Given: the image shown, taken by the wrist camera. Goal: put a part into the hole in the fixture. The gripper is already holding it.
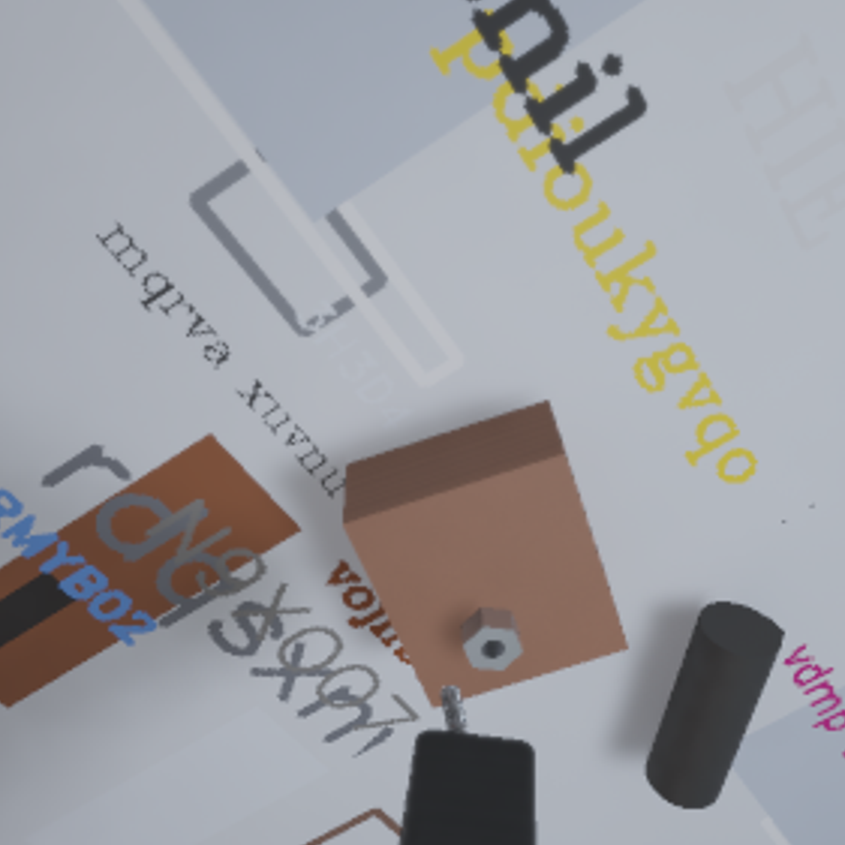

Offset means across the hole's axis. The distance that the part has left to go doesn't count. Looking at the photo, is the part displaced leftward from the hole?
Yes
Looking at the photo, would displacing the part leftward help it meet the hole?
No
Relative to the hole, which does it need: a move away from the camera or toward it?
away
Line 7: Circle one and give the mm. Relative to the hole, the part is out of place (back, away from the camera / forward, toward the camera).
Forward, toward the camera, 2.3 mm
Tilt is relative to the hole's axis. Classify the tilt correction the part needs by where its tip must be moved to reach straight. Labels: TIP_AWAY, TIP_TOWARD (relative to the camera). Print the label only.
TIP_AWAY
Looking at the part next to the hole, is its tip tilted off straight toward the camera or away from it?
Its tip is tilted off toward the camera.
